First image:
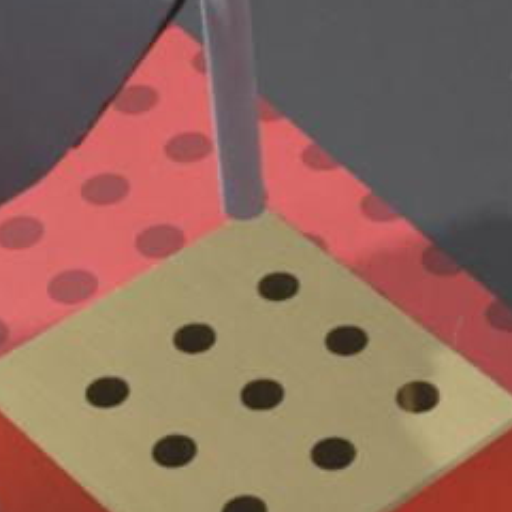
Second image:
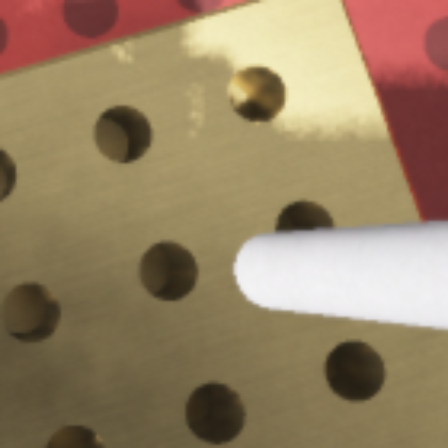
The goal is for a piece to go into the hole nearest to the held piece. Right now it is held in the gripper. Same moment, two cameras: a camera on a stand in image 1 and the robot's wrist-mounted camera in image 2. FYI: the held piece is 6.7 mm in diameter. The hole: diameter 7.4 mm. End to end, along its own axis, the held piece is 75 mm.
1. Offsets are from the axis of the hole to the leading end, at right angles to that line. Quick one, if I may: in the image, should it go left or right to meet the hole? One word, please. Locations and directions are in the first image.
left

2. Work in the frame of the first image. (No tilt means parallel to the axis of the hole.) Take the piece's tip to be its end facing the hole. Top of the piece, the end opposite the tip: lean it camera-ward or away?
Away

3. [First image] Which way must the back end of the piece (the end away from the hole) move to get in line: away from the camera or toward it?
Away from the camera

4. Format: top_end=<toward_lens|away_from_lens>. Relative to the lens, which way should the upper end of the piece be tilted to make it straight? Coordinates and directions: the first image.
top_end=away_from_lens
